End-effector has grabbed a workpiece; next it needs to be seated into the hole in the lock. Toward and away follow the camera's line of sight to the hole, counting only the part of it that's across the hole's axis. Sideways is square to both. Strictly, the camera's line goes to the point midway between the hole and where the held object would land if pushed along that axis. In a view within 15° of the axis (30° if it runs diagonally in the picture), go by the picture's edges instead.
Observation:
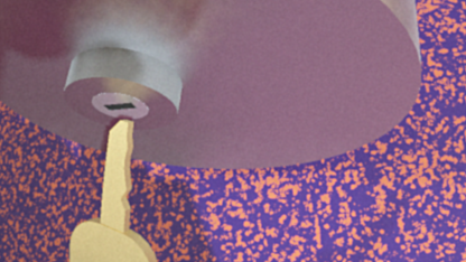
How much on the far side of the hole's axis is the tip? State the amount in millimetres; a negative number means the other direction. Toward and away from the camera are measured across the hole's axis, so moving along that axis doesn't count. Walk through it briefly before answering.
Tip at (127, 121), hole at (120, 106)
Gap along the axis ≈ 2.7 mm
Pushed straight in, it lands at (129, 109)
Its miss has a component of 1.5 px away from the camera
Scale that way ≈ 1.82 px/mm
Offset = 1.5 / 1.82 = 0.8 mm
So: 0.8
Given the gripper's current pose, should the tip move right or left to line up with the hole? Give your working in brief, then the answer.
Tip at (127, 121), hole at (120, 106)
Gap along the axis ≈ 2.7 mm
Pushed straight in, it lands at (129, 109)
Its miss has a component of 9.6 px right
Scale that way ≈ 4.45 px/mm
Offset = 9.6 / 4.45 = 2.2 mm
So: Left
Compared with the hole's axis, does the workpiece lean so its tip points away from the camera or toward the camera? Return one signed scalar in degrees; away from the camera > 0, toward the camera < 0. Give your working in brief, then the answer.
If it were straight, the workpiece would be seen about 69° from end-on
It's seen about 102° from end-on
Its rear end leans 102 - 69 = 33° away from the camera, so its tip points toward the camera
So: -33
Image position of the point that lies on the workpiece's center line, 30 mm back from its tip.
(113, 247)
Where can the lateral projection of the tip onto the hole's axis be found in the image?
(117, 117)
